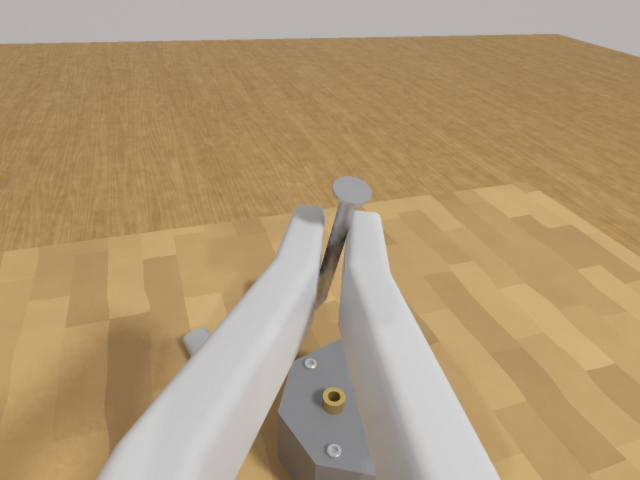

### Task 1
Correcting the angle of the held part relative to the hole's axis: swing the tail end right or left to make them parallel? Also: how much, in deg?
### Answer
8° left

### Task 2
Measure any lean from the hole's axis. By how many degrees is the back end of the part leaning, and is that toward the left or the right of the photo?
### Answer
8°, toward the right.

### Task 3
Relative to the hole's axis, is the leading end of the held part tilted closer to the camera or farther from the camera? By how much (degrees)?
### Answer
13° farther

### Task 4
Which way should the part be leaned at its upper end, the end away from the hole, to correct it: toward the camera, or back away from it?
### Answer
Back away from it

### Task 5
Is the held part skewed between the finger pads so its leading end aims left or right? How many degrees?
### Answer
7° left

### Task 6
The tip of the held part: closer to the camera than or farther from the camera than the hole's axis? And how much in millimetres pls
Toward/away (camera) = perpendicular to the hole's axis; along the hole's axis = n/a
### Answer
13 mm closer
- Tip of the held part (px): (316, 309)
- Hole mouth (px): (334, 396)
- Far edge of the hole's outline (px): (334, 391)
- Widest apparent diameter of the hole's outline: 13 px
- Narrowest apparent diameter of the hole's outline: 10 px
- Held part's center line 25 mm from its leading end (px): (331, 258)
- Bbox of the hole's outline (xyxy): [327, 391, 340, 401]
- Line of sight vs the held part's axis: 36°
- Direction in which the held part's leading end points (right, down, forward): [-0.18, 0.67, 0.72]
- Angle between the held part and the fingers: 78°
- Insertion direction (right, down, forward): [-0.05, 0.83, 0.55]
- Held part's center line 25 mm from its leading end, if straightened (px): (319, 244)
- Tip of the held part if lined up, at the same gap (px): (345, 286)
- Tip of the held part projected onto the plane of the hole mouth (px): (309, 421)
